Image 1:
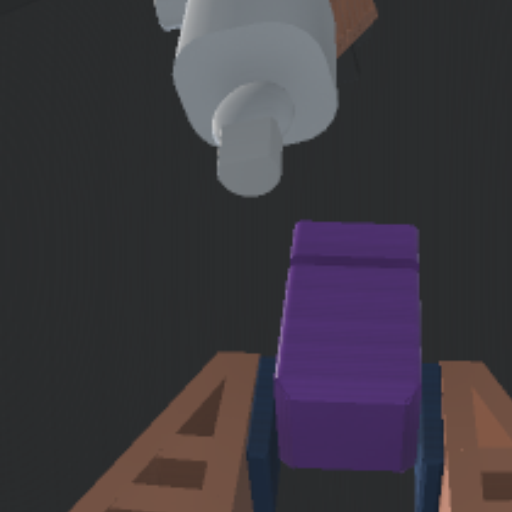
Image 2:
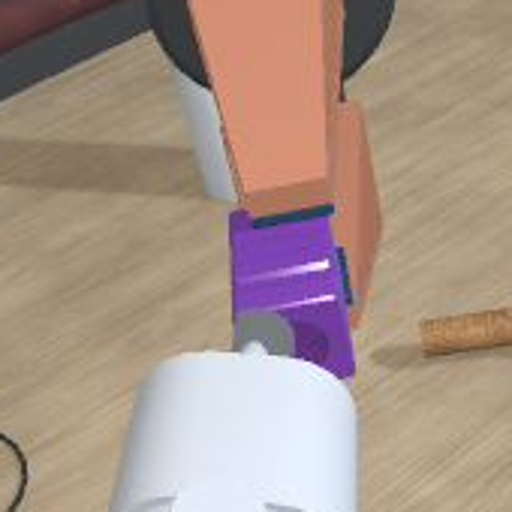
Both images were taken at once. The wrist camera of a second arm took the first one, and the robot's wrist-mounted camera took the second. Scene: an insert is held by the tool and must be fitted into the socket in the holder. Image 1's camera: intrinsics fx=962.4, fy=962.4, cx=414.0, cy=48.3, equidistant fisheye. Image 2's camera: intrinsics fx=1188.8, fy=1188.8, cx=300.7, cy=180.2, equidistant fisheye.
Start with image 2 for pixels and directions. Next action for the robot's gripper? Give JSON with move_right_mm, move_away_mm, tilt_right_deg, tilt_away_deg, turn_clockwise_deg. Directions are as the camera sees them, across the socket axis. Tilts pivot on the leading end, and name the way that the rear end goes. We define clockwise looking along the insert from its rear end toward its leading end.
{"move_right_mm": 4.9, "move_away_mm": 15.6, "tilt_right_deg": 6, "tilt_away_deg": 3, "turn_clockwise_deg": -14}
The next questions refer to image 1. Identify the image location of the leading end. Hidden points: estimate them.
(248, 173)
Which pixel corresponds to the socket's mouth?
(355, 267)
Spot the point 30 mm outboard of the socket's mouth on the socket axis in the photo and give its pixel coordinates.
(362, 141)
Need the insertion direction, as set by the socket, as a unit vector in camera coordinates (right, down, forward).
[0.01, 0.47, -0.88]
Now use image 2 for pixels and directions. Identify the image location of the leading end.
(258, 337)
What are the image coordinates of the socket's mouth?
(295, 347)
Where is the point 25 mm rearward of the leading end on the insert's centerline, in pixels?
(241, 471)
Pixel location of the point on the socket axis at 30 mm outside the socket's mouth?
(311, 498)
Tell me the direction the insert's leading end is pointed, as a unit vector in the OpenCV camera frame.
[0.04, -0.47, 0.88]
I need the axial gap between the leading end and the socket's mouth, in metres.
0.016 m
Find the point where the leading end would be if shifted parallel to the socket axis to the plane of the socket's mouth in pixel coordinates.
(253, 262)
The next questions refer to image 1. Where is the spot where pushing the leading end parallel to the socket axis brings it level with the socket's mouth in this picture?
(232, 245)
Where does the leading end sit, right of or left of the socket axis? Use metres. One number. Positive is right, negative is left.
-0.016
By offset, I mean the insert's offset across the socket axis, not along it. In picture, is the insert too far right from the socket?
No
